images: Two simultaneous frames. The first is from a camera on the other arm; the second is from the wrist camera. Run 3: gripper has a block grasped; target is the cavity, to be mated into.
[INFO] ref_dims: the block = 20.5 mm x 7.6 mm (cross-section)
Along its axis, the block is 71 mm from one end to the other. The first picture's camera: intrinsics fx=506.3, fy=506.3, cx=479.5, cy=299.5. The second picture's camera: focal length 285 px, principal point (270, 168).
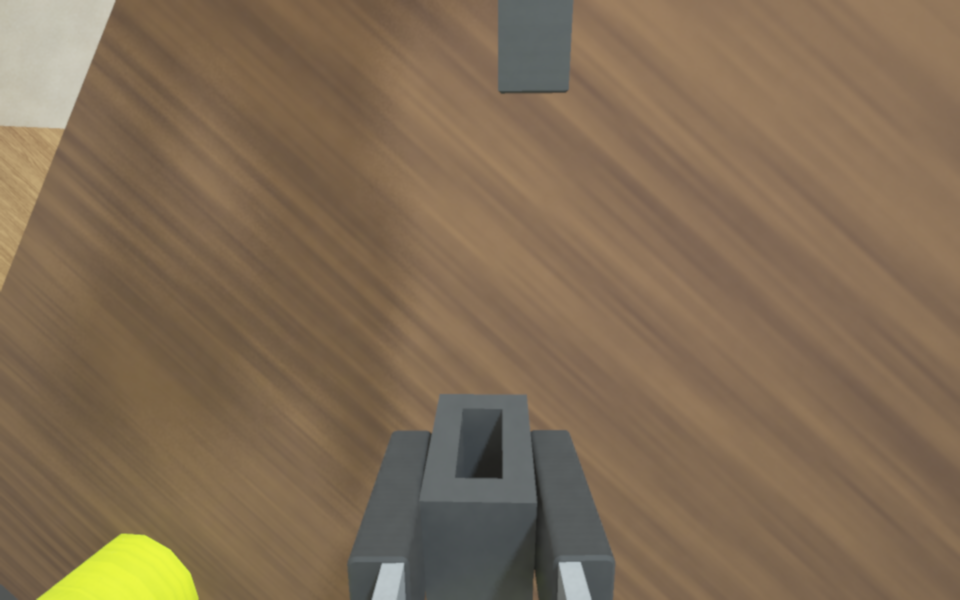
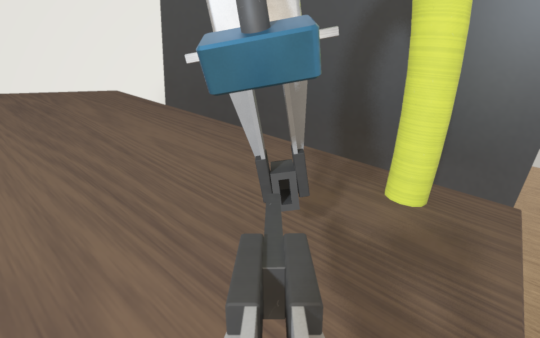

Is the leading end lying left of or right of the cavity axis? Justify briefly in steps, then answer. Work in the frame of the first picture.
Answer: Leading end at (537, 92), cavity at (480, 440)
Gap along the axis ≈ 64.4 mm
Pushed straight in, it lands at (525, 488)
Its miss has a component of 45.0 px right
Scale that way ≈ 5.33 px/mm
Offset = 45.0 / 5.33 = 8.4 mm
So: Right
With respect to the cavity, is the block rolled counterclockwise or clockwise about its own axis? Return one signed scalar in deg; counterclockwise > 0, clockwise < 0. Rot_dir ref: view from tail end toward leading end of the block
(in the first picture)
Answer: -7
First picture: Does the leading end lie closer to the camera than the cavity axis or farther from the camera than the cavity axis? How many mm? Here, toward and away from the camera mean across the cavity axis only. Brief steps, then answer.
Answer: The first picture: leading end at (537, 92), cavity at (480, 440)
The second picture: leading end at (273, 210), cavity at (285, 192)
Let g be the gap along the axis, d the offset away from the first picture's camera, and s the offset to the right in the first picture
s ≈ 8.4 mm
In the first picture it looks 42.3 mm out along the axis: 0.79 g + 0.62 d - 0.03 s = 42.3
In the second picture it looks 9.4 mm out along the axis: 0.34 g + 0.94 d - 0.02 s = 9.4
Solving: g = 64.1 mm, d = -13.0 mm
So: 13.0 mm closer
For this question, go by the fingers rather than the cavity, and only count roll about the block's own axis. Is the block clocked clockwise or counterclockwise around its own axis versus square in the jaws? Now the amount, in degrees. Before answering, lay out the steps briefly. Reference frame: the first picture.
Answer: Across its leading end, its midline runs from (507, 92) to (568, 92)
Square in the fingers, that would run from (507, 92) to (568, 92)
So it's rolled about 0°
So: 0°
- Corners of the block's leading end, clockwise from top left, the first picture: (498, 93), (514, 92), (567, 91), (568, 93)
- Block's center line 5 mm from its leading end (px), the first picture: (538, 48)
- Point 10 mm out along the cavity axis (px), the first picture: (480, 397)
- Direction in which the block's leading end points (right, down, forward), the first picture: [0.01, 0.92, 0.38]
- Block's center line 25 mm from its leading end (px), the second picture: (273, 230)
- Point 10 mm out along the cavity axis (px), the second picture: (285, 196)
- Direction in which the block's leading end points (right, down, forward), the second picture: [0.01, -0.26, 0.97]
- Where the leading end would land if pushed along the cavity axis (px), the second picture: (273, 177)
